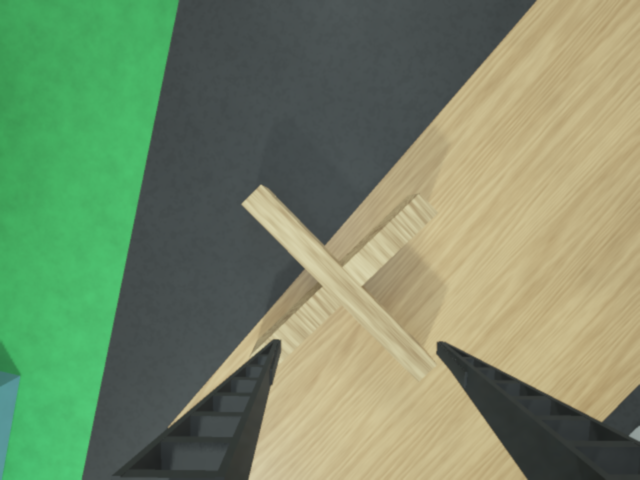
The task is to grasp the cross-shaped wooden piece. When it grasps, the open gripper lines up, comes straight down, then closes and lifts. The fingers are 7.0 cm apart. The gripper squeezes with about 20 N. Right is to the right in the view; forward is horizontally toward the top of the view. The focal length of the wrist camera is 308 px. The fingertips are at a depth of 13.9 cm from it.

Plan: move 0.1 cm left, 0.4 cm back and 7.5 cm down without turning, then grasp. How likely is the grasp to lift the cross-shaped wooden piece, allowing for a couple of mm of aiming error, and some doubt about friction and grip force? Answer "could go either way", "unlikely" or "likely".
could go either way

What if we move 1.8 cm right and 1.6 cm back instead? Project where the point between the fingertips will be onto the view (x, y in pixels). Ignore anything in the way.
(397, 379)

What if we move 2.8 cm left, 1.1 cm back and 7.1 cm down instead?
(304, 317)

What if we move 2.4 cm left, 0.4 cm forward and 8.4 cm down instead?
(310, 290)

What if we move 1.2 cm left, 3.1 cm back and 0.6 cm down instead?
(330, 403)

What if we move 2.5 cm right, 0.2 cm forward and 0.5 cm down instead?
(412, 337)

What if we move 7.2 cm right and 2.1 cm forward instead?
(520, 300)

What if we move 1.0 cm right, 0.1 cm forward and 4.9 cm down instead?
(365, 309)
